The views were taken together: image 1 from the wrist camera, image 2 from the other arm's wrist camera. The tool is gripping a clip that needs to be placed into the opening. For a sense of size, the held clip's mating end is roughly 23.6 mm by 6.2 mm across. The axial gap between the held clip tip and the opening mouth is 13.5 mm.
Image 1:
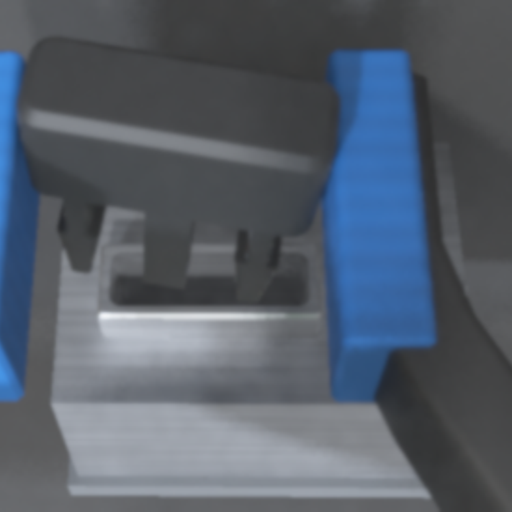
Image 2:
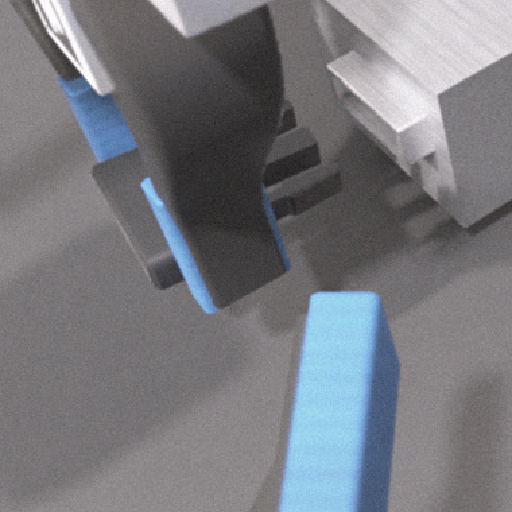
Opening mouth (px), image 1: [209, 279]
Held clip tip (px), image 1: [168, 261]
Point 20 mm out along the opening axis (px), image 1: [206, 204]
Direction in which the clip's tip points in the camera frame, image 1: [-0.04, 0.50, 0.87]
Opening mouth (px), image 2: [365, 115]
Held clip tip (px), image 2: [315, 144]
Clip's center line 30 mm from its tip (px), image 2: [167, 209]
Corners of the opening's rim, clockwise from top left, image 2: [330, 72], [395, 132], [403, 159], [338, 99]
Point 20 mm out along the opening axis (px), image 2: [280, 163]
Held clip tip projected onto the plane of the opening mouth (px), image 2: [373, 111]
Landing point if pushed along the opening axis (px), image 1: [173, 308]
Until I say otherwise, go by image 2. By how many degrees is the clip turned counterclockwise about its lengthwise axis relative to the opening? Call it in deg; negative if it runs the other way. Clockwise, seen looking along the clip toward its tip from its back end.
-8.7
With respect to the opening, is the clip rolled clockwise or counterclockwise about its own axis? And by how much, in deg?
Clockwise, 8.7°
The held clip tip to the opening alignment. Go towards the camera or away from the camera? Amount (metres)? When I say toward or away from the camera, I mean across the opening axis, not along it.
Away, 0.0059 m
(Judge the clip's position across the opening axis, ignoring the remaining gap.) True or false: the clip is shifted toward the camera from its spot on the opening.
True
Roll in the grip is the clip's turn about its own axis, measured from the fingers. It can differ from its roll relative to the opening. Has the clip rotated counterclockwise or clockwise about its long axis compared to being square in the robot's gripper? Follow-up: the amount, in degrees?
Clockwise, 8.8°
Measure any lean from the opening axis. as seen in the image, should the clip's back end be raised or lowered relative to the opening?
it should be lowered.
